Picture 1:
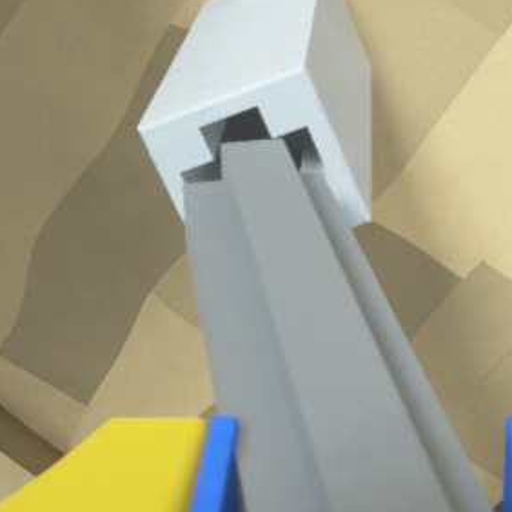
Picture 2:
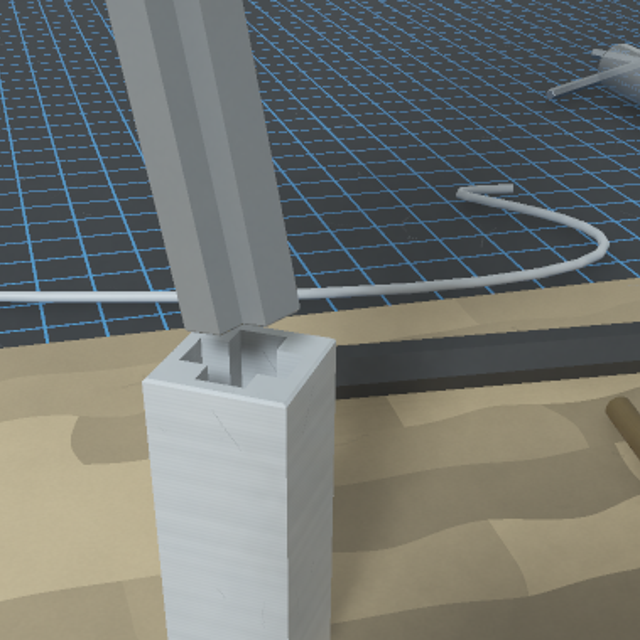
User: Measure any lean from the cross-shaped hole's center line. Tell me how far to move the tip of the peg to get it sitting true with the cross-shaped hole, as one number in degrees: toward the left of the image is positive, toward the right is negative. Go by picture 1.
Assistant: -12°
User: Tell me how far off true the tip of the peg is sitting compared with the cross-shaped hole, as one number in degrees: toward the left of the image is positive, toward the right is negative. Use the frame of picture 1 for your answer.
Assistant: 12°
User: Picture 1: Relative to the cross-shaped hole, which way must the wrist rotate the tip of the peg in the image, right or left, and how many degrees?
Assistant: Right, 12 degrees
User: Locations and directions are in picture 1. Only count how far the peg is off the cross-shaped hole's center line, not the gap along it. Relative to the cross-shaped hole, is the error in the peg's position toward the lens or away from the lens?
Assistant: Away from the lens
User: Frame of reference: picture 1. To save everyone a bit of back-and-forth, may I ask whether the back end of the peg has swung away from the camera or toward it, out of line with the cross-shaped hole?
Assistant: Toward
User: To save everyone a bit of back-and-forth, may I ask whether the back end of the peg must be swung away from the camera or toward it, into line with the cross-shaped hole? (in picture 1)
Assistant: Away
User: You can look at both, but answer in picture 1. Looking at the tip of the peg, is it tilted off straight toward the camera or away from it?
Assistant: Away
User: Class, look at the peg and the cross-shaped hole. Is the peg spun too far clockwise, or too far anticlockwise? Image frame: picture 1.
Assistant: clockwise
